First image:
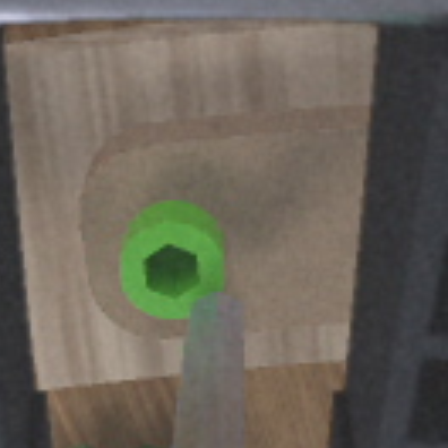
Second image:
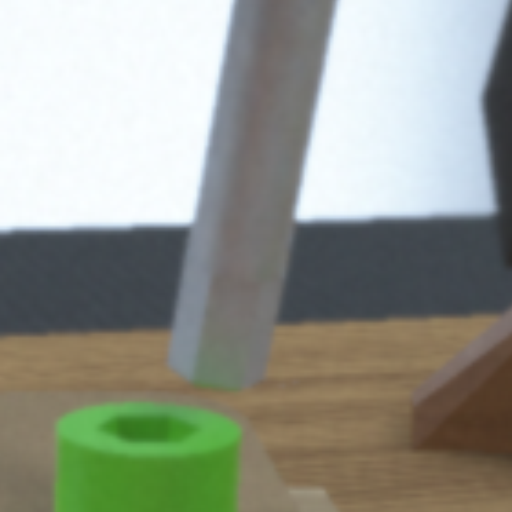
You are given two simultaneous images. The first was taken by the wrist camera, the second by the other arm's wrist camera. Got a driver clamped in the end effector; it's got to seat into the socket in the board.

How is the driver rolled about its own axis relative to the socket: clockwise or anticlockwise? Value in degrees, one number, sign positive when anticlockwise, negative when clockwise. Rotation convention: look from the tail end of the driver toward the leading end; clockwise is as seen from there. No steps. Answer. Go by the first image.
-6

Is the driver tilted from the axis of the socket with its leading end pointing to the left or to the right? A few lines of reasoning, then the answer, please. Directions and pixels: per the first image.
Leading end at [217, 313]
30 mm back along its center line: [208, 428]
If it were straight, that would be at [221, 401]
The difference has a component of 13.6 px to the left
At about 8.0 px/mm, that's 13.6 / 8.0 = 1.7 mm
Its tail end leans asin(1.7 / 30) = 3° that way, so its leading end points to the right
Answer: Right

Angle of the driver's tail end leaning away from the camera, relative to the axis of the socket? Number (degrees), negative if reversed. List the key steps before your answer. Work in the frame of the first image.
If it were straight, the driver would be seen about 22° from end-on
It's seen about 29° from end-on
Its tail end leans 29 - 22 = 7° further from the camera, so its leading end points nearer to the camera
Answer: 7

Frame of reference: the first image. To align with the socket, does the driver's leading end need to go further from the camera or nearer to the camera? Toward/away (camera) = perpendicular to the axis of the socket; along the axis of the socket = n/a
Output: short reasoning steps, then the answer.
The first image: leading end at [217, 313], socket at [171, 271]
The second image: leading end at [214, 377], socket at [148, 428]
Let g be the gap along the axis, d the offset away from the first image's camera, and s the offset to the right in the first image
s ≈ 6.5 mm
In the first image it looks 5.9 mm out along the axis: 0.34 g + 0.94 d - 0.05 s = 5.9
In the second image it looks 4.6 mm out along the axis: 0.96 g + 0.01 d + 0.29 s = 4.6
Solving: g = 2.8 mm, d = 5.6 mm
Answer: Nearer

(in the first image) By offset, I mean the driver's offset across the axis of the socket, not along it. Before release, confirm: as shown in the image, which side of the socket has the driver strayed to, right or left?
Right
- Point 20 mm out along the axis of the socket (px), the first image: [169, 322]
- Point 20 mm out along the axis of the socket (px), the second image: [156, 190]
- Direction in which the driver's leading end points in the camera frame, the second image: [-0.15, 0.93, 0.33]
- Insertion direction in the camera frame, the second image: [-0.02, 0.96, 0.28]
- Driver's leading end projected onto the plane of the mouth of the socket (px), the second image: [213, 408]
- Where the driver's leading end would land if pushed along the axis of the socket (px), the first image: [216, 306]

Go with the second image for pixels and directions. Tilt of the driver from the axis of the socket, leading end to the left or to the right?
Left

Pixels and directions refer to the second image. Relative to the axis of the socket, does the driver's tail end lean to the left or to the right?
Right
